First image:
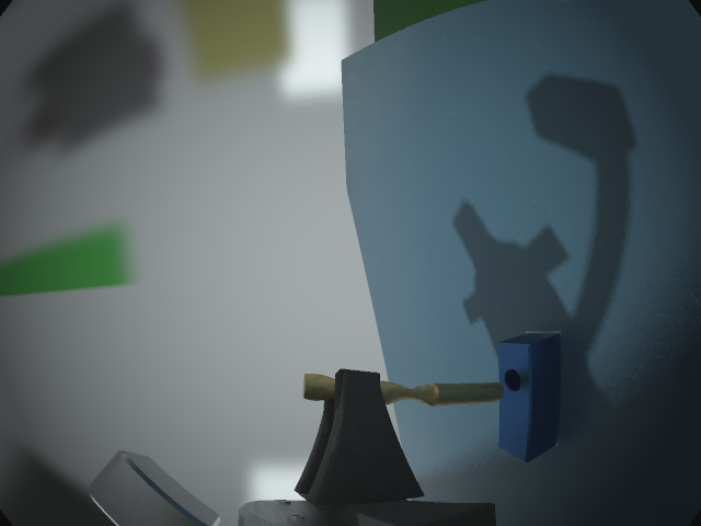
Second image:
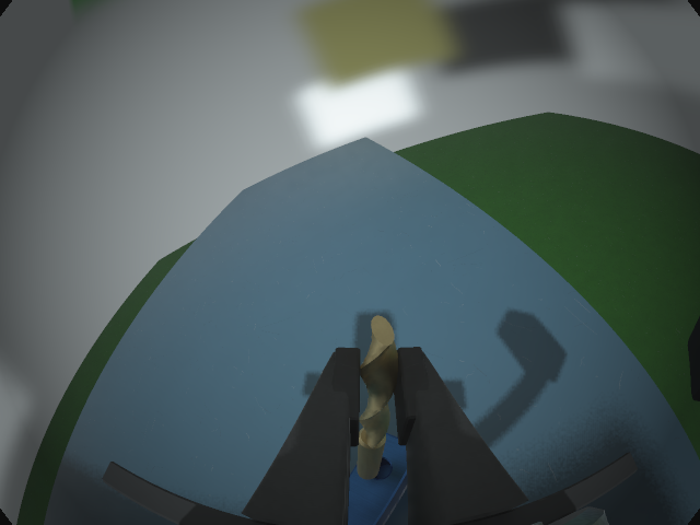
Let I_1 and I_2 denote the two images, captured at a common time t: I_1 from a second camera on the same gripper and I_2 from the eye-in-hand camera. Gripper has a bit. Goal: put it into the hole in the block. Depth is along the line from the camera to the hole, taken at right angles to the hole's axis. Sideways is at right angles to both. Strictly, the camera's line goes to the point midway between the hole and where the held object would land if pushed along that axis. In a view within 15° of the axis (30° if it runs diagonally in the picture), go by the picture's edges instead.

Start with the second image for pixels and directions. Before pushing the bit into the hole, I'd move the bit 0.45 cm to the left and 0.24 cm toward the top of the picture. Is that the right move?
No. That move goes the wrong way. Swing the bit's tail end 14 deg to the left and 9 deg toward the bottom of the picture, pivoting on its leading end. Move the bit 0.45 cm to the right and 0.24 cm toward the top of the picture. Then slide it straight in.
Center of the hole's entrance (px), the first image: (512, 380)
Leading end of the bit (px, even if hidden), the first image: (498, 391)
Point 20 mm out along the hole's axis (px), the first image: (483, 391)
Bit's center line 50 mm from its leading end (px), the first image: (421, 394)
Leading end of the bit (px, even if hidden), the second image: (367, 470)
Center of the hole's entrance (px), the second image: (379, 468)
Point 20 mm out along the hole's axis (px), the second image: (371, 462)
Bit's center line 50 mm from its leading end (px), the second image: (372, 430)
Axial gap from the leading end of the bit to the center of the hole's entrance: 0.84 cm
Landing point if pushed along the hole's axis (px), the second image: (371, 472)
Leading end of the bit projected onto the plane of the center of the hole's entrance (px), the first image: (509, 387)
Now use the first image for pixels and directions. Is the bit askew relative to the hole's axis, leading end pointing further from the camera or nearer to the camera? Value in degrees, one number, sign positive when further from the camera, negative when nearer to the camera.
13
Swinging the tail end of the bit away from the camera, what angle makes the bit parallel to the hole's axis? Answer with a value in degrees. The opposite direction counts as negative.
13
